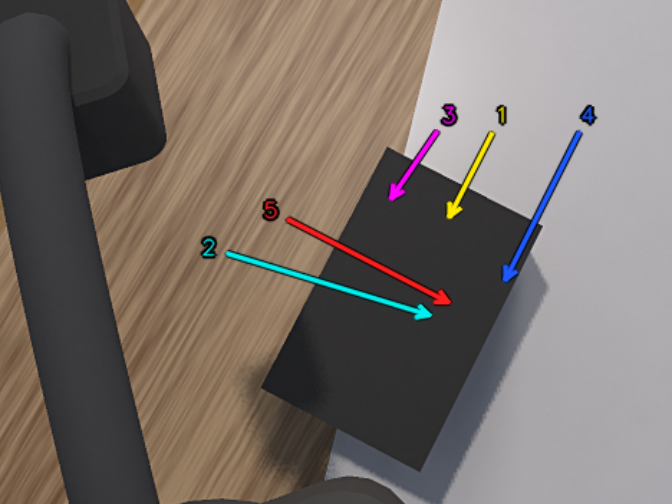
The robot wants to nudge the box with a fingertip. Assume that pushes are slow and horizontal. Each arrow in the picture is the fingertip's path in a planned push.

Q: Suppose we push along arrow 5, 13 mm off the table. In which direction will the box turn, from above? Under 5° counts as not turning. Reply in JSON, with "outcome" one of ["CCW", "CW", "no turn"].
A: {"outcome": "CW"}
